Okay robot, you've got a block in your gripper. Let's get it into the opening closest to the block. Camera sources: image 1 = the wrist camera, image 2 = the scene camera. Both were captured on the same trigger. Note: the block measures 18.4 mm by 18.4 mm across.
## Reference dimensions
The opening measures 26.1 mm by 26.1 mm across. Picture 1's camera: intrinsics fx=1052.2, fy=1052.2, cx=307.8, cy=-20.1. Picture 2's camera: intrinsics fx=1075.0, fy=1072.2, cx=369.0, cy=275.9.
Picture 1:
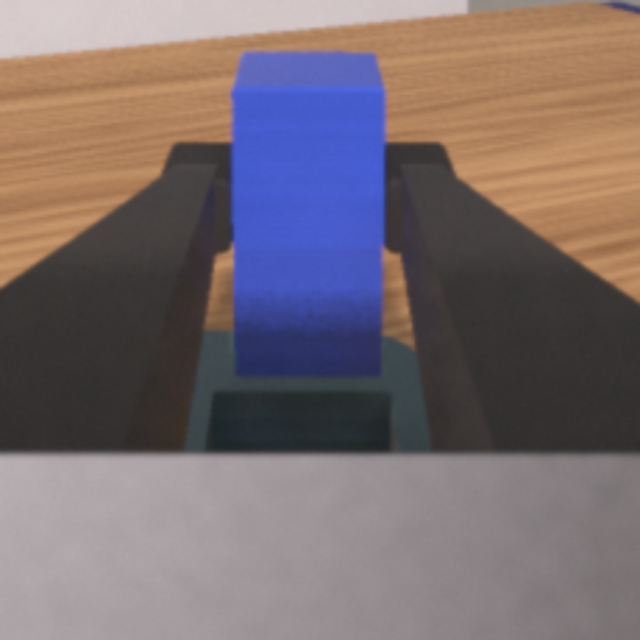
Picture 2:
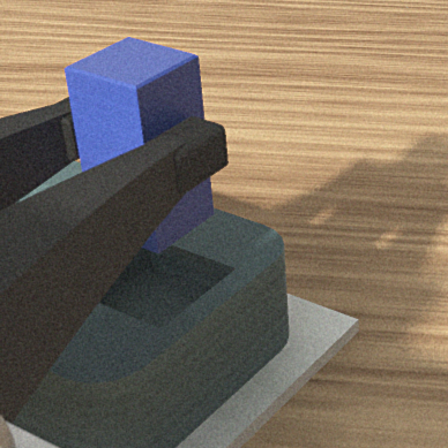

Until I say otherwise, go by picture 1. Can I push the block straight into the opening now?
Yes. It's lined up and straight, so guide it straight in.
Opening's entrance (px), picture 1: [301, 445]
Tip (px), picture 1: [308, 341]
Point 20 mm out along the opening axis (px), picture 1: [301, 306]
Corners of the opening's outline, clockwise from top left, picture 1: [213, 391], [391, 391], [407, 509], [194, 509]
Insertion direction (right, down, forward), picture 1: [0.00, 0.99, 0.17]
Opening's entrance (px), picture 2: [153, 279]
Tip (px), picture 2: [154, 223]
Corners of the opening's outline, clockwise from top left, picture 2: [69, 290], [148, 236], [236, 268], [160, 328]
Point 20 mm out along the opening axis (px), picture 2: [143, 202]
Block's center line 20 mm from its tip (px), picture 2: [142, 140]
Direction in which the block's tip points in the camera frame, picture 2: [0.00, 0.82, 0.57]
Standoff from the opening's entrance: 14.2 mm
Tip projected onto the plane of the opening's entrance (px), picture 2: [161, 277]
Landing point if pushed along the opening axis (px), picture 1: [308, 438]
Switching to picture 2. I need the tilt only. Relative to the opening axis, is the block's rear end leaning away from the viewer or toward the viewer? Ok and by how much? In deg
0 degrees
